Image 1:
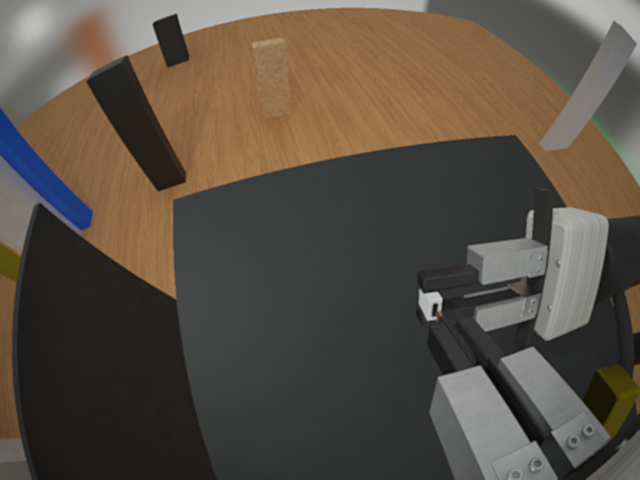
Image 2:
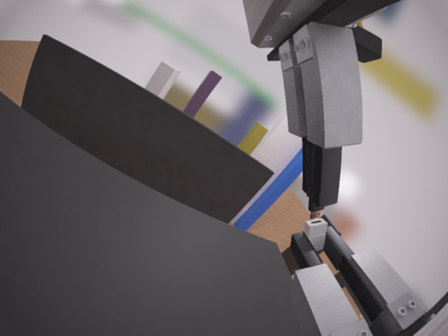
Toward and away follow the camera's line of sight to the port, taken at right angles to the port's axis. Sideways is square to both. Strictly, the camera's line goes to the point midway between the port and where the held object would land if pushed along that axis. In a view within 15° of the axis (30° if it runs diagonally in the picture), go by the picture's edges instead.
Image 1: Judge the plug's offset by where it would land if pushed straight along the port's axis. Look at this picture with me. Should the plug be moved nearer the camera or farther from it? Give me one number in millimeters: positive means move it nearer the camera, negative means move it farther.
+2.1 mm
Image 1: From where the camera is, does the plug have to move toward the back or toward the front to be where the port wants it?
front
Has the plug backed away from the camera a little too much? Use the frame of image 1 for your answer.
Yes
